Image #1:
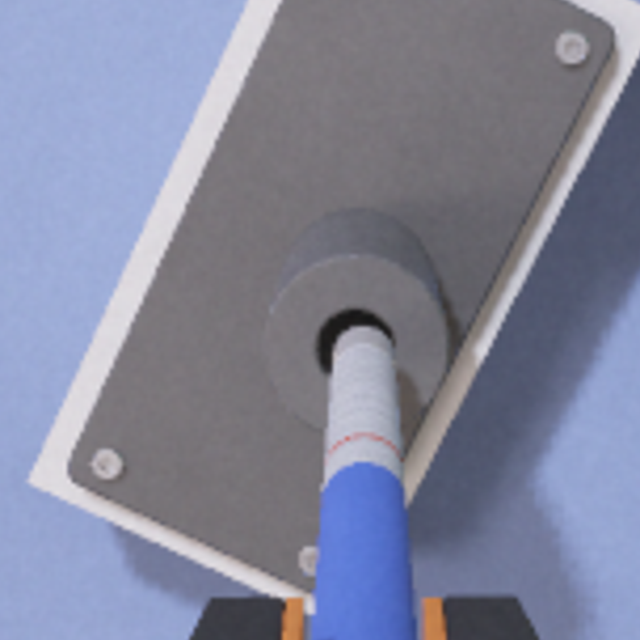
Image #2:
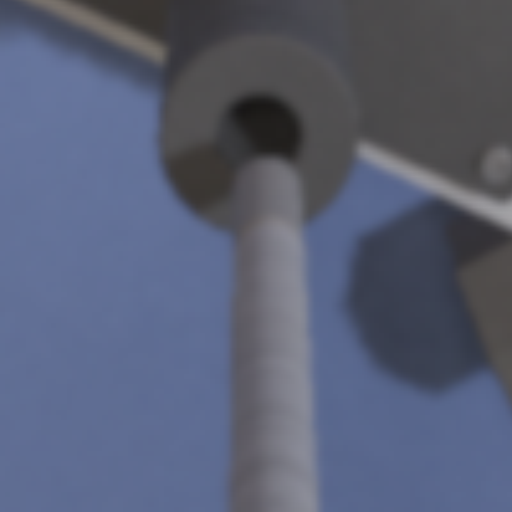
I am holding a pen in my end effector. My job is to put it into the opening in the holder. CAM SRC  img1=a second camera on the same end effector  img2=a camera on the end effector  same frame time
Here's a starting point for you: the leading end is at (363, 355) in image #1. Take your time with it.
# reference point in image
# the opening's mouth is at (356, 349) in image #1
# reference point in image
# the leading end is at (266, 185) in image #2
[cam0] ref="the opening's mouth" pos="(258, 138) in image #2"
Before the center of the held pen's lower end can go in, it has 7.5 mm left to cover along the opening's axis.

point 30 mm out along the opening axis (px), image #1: (355, 404)
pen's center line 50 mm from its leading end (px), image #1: (364, 463)
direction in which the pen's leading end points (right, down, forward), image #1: [-0.03, -0.27, 0.96]
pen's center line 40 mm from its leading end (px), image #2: (272, 471)
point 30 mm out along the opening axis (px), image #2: (260, 318)
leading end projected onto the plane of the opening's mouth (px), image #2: (265, 146)
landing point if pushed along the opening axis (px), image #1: (363, 342)
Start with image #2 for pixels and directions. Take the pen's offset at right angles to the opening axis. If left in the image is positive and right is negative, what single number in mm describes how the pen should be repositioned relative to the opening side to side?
+0.8 mm
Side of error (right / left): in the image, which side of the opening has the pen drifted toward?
Right
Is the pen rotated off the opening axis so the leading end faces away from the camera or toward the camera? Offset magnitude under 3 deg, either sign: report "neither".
neither
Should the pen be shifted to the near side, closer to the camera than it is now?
Yes
